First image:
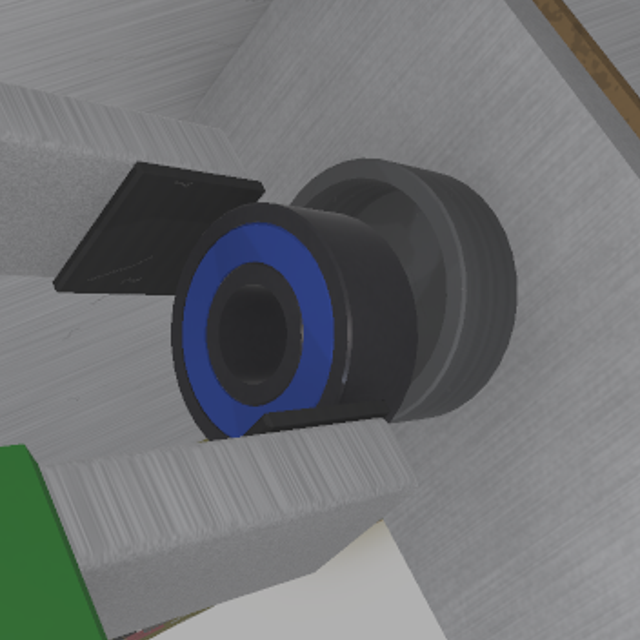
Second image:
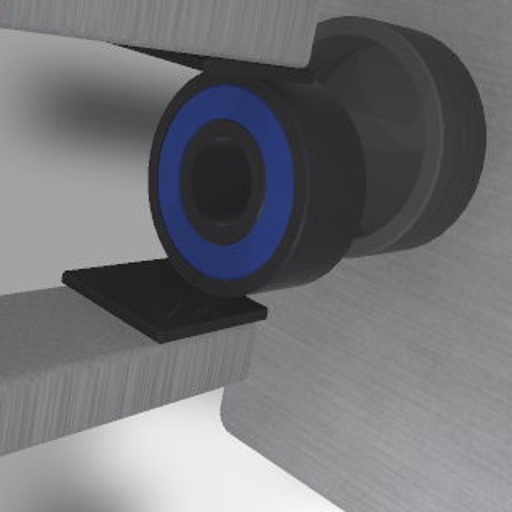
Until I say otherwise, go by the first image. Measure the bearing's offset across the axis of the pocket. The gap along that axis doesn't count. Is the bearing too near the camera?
Yes
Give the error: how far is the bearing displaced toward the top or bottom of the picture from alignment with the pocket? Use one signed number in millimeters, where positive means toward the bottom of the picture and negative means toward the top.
+5.1 mm
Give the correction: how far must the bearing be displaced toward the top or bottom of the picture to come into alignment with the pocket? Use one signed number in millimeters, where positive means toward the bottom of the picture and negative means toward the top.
-5.1 mm
